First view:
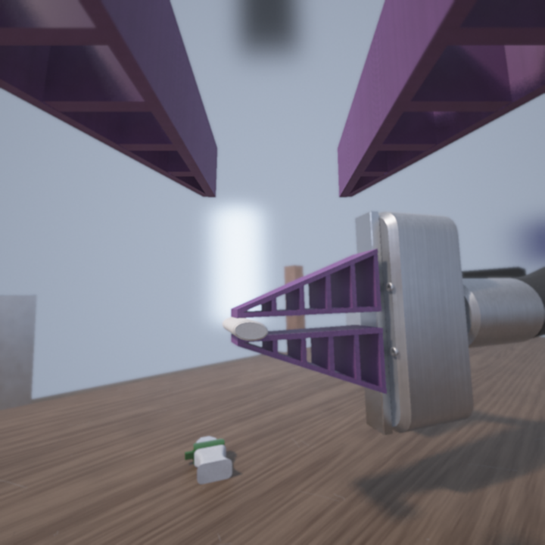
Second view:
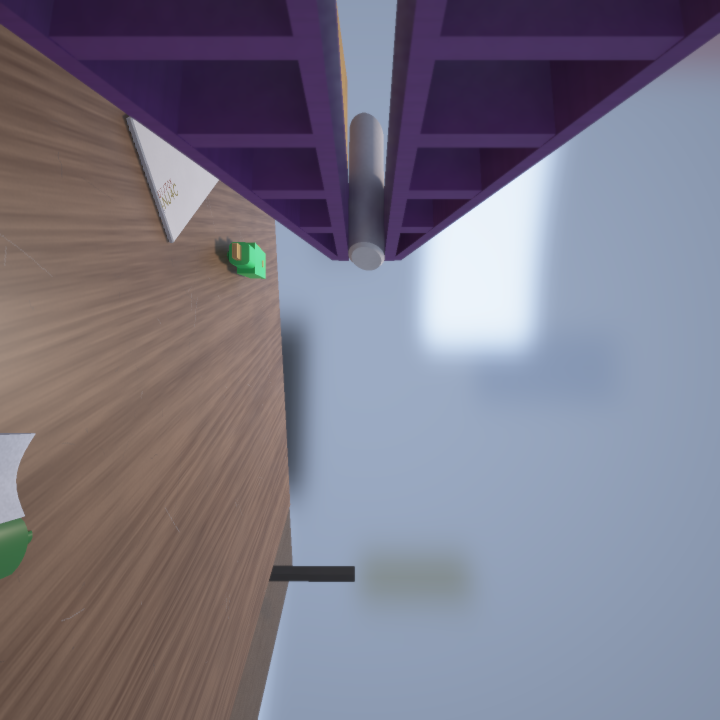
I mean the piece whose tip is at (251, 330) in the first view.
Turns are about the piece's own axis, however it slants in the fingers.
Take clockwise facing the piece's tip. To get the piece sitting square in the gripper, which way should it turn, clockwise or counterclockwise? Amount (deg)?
counterclockwise, 7.0 deg

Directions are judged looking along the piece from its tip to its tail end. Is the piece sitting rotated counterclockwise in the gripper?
no
